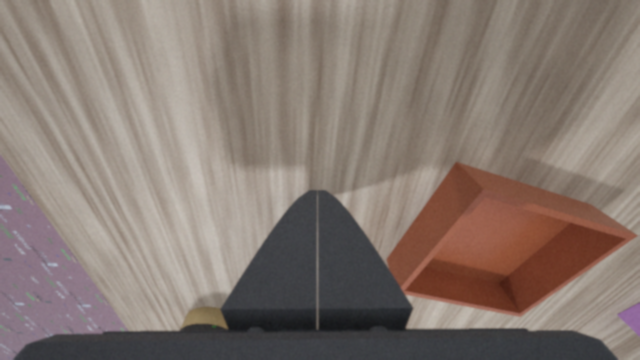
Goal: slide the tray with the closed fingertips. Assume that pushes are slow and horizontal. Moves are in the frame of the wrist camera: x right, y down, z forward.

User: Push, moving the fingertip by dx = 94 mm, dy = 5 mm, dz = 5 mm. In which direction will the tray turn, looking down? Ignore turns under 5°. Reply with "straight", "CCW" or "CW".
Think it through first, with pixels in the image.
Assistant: The push goes from (317, 196) to (464, 204).
In the image, it goes mostly right.
The center of mass is at (488, 244). Projected to the push's height, it's at (484, 239).
The push's line passes above the center of mass.
Pushing right, above the center of mass, turns it clockwise.
Answer: CW
